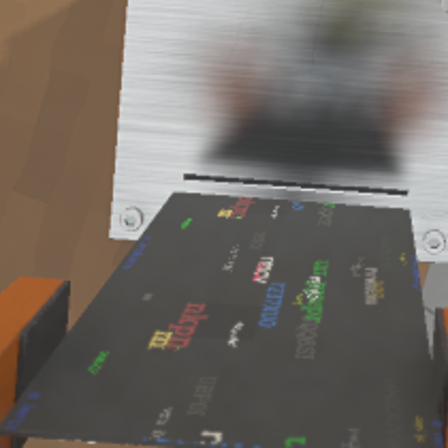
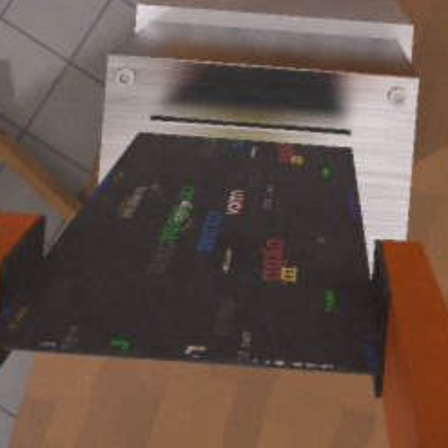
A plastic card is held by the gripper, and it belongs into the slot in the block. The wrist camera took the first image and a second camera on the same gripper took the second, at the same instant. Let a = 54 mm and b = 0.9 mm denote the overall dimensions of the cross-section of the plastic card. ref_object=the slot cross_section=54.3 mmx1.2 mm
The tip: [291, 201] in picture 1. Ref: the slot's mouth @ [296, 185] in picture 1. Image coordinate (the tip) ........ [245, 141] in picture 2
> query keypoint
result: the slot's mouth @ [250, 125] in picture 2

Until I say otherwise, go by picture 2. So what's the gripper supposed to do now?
It's lined up and straight, so guide it straight in.
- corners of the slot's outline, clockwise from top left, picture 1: [189, 175], [403, 191], [403, 196], [189, 180]
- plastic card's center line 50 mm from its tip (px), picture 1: [262, 306]
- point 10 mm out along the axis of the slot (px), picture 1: [292, 199]
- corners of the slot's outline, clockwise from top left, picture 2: [153, 116], [346, 130], [346, 135], [153, 120]
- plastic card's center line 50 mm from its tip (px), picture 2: [218, 233]
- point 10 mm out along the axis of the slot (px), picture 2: [246, 138]
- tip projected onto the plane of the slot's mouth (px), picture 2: [250, 126]
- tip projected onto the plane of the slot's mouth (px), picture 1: [296, 185]
